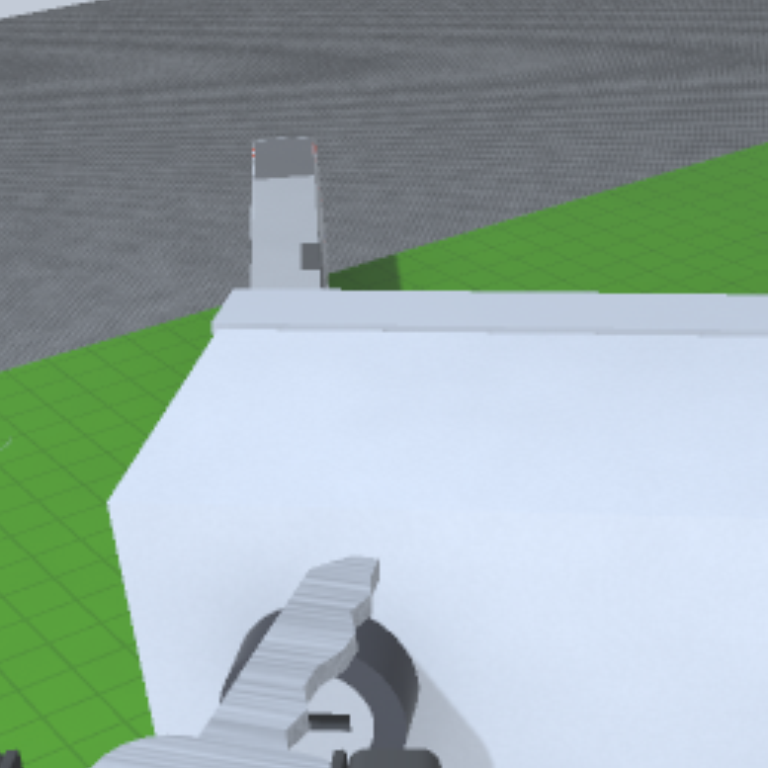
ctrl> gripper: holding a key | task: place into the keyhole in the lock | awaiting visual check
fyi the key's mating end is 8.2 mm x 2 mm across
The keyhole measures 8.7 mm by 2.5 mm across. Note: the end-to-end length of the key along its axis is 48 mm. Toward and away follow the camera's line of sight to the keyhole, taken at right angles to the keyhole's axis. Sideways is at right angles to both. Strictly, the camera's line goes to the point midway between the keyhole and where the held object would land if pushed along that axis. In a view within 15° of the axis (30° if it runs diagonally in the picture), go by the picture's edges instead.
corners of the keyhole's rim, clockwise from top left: [274, 711], [349, 714], [351, 731], [277, 728]
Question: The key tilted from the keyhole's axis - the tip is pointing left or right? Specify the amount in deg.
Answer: 6.9° right
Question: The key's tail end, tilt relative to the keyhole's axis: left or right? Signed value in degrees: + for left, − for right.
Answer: 6.9
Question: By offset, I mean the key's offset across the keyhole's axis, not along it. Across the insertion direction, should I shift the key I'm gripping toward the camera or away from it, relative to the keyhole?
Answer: I should shift it away from the camera.
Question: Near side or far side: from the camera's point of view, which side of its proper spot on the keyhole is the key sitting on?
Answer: Near side
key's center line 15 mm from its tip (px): [307, 662]
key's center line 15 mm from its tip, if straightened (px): [331, 663]
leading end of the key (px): [366, 566]
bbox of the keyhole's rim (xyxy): [274, 711, 351, 731]
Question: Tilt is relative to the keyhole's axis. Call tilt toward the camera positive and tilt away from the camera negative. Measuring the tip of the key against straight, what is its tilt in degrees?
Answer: +3.1°
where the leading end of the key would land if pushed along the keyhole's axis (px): [414, 434]
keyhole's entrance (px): [312, 721]
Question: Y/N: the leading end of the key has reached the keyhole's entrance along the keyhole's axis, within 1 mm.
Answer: no
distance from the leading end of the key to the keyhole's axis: 39 mm
